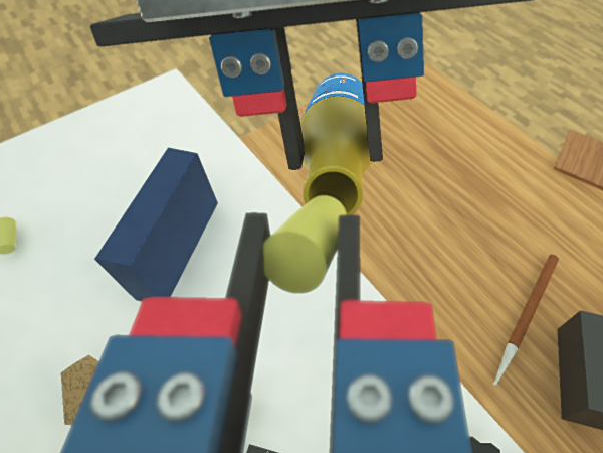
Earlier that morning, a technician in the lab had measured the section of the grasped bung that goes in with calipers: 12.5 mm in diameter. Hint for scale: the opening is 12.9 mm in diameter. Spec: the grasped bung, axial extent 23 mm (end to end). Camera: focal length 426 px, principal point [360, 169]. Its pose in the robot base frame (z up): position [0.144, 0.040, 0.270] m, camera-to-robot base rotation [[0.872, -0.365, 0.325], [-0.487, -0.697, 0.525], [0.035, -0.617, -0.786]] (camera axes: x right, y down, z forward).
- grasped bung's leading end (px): [325, 215]
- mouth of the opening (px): [332, 195]
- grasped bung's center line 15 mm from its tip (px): [305, 244]
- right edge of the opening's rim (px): [357, 197]
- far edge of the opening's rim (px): [330, 217]
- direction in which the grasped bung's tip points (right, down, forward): [0.21, -0.30, 0.93]
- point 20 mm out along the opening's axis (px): [329, 230]
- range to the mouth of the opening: 11.1 cm
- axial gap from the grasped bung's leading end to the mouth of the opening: 9.4 mm
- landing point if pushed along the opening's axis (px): [327, 200]
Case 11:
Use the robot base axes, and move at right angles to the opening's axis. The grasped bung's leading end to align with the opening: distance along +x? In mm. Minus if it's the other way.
1.6
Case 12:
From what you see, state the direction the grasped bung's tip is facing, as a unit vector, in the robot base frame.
[0.59, 0.60, -0.54]
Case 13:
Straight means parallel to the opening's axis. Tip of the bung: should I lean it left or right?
Left.
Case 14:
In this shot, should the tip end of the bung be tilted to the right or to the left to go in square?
It should be tilted to the left.
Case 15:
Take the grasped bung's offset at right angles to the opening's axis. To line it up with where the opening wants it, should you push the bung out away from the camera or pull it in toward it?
Pull in
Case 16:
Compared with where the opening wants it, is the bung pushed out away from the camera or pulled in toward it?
Pushed out
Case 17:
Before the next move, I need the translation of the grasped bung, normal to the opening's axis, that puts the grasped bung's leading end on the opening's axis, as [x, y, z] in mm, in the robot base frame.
[1.6, 0.1, 1.2]
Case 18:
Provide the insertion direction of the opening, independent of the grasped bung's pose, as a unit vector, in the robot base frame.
[0.40, 0.73, -0.55]
